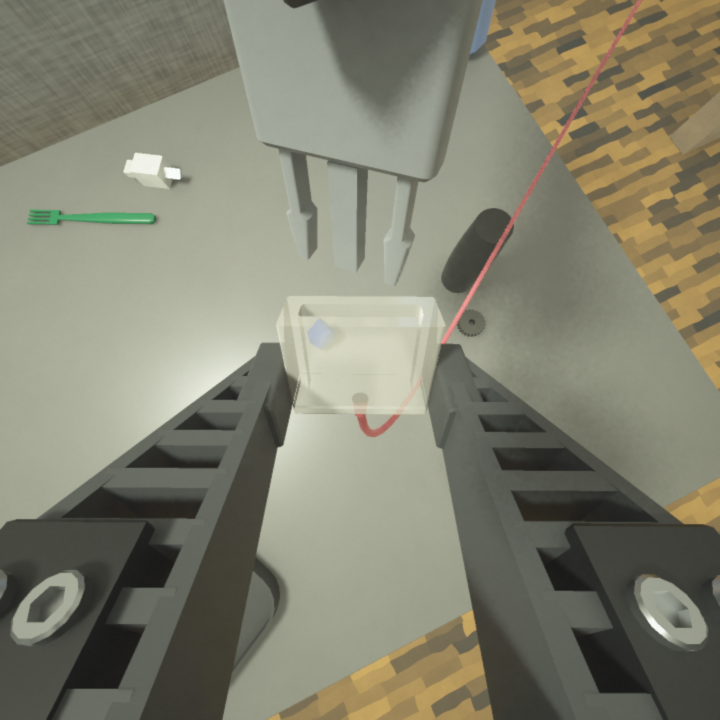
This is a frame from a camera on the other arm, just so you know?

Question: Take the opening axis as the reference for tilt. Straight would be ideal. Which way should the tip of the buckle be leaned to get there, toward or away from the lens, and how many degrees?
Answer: Toward the lens, 20°
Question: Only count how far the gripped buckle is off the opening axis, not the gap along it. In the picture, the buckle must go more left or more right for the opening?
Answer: More right
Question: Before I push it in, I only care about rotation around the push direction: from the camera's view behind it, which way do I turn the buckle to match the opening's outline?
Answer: Counterclockwise
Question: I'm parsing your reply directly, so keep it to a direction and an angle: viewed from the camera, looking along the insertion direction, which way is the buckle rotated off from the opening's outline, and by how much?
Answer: clockwise 22°
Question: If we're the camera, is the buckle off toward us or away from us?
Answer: away from us
